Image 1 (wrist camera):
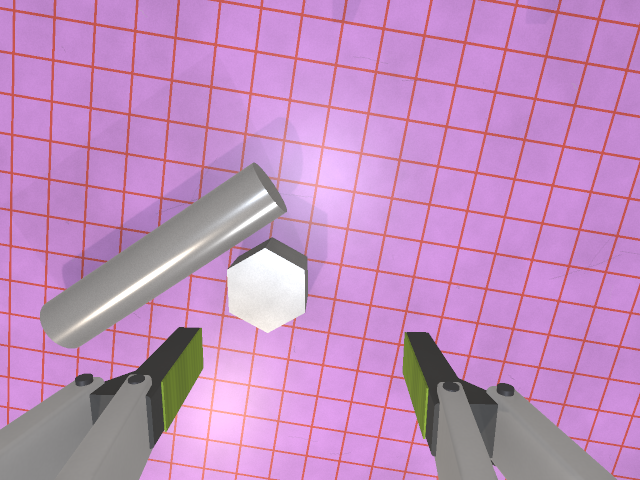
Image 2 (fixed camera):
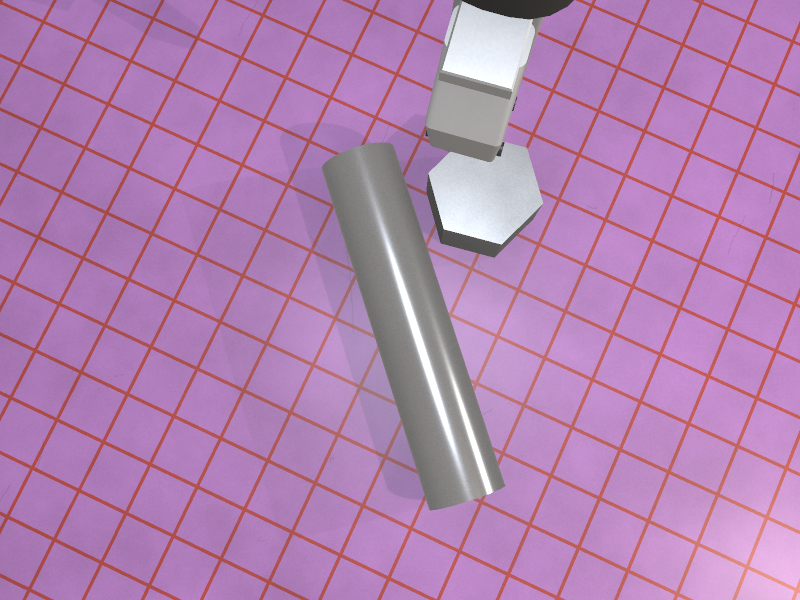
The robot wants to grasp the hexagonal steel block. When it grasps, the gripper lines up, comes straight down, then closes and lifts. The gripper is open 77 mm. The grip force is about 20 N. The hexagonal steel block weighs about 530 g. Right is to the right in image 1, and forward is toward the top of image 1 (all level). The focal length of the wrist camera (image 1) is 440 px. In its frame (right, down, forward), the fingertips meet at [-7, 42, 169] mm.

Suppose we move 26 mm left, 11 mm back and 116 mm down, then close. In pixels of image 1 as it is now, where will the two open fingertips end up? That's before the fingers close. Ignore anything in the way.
[216, 283] and [334, 285]

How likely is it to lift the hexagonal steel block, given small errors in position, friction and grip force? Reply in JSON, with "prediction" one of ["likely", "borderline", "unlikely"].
{"prediction": "likely"}

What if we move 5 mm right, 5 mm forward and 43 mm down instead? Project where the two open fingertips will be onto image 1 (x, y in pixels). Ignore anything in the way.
[237, 298] and [399, 301]

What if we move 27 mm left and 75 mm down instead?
[192, 286] and [331, 288]
